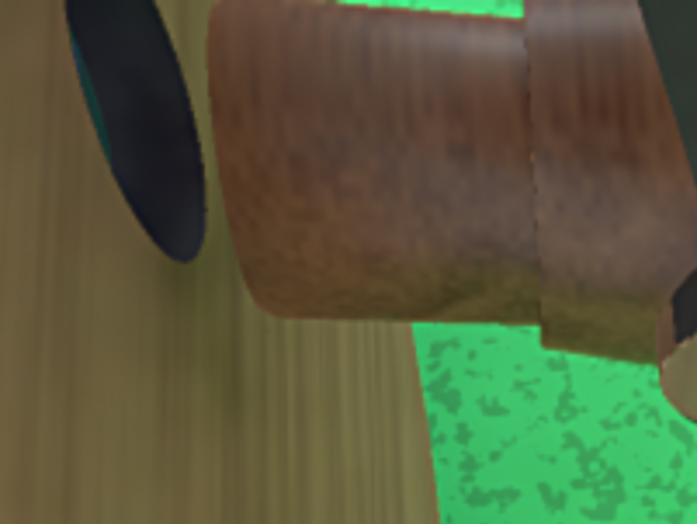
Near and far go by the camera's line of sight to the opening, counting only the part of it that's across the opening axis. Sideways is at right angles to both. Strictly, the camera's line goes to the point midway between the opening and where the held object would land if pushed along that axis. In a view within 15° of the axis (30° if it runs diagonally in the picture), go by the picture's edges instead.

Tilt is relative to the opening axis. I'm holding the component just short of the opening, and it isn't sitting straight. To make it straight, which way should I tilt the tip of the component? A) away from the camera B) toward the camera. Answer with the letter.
A
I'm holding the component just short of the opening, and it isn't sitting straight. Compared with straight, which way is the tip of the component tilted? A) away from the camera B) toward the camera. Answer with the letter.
B
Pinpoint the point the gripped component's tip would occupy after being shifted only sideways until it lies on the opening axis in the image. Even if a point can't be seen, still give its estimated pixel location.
(228, 95)
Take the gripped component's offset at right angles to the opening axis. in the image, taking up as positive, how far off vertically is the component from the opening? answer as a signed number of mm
-3.8 mm
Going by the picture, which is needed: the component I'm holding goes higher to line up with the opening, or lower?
higher
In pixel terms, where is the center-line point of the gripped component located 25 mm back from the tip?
(633, 185)
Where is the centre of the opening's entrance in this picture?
(143, 99)
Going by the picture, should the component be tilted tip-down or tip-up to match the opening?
tip-down
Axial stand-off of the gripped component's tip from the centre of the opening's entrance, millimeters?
5.2 mm
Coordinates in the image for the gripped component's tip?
(243, 163)
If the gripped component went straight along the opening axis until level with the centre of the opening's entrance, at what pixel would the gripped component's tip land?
(160, 168)
